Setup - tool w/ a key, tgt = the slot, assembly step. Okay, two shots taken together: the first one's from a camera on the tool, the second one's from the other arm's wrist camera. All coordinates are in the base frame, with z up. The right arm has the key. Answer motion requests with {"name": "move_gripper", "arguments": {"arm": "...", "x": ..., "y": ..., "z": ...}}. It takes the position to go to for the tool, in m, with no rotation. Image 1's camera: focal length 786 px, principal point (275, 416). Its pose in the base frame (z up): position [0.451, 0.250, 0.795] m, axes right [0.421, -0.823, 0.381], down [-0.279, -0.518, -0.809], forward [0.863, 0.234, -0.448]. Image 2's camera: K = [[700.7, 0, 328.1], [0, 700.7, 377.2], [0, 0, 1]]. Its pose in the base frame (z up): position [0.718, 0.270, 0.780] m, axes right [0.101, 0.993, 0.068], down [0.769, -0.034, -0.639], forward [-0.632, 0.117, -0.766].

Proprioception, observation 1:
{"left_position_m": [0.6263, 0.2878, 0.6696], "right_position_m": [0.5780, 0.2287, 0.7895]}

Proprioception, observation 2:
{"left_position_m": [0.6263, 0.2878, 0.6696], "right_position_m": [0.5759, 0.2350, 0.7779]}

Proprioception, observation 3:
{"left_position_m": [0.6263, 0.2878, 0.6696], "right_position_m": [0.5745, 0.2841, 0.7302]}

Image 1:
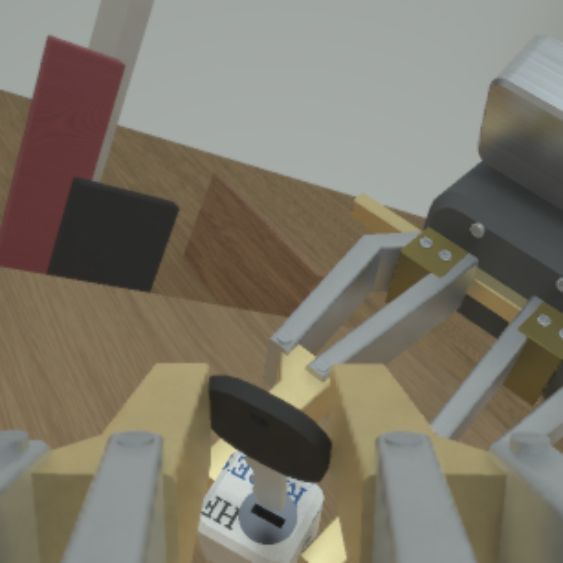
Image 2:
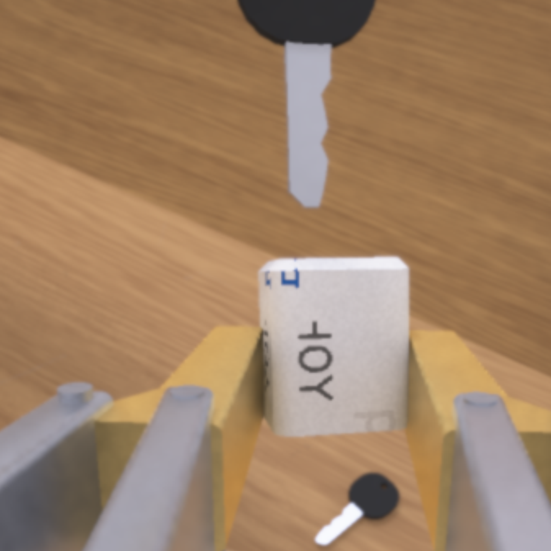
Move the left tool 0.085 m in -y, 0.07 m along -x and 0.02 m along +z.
{"name": "move_gripper", "arguments": {"arm": "left", "x": 0.5563, "y": 0.2028, "z": 0.6896}}

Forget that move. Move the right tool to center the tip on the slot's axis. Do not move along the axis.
{"name": "move_gripper", "arguments": {"arm": "right", "x": 0.5745, "y": 0.2841, "z": 0.7302}}
